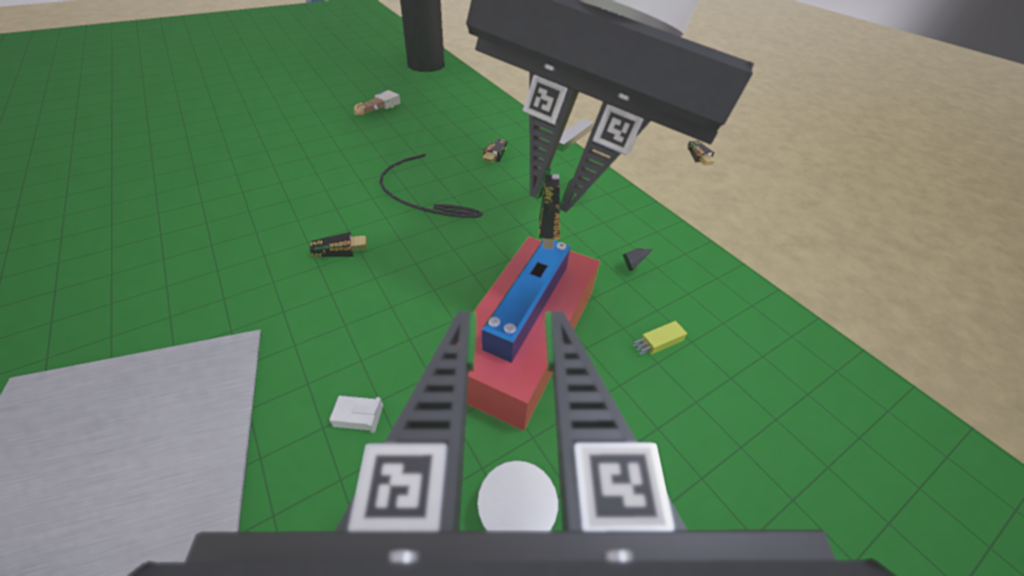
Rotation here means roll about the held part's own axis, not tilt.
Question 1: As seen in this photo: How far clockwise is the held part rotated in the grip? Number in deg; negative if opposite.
-25
